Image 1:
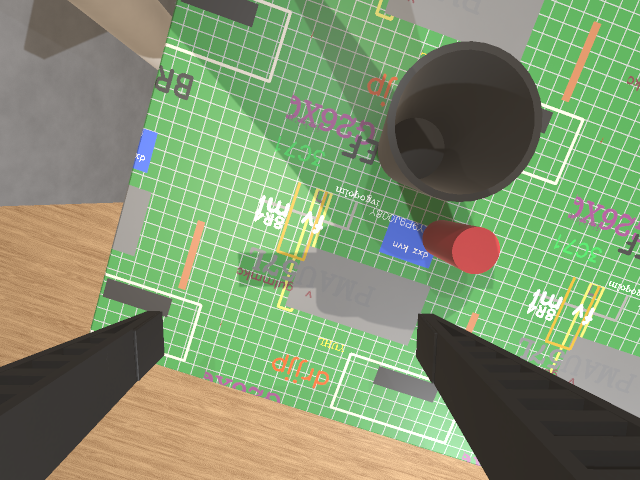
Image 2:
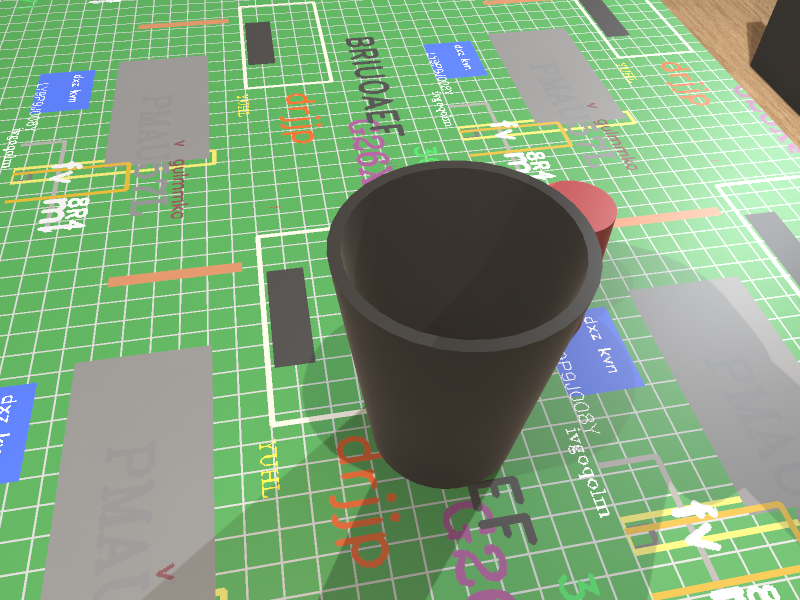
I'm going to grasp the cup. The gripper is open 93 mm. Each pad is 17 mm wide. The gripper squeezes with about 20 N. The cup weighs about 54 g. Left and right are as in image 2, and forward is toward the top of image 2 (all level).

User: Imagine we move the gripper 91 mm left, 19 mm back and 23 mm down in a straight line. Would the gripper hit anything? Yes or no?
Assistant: No
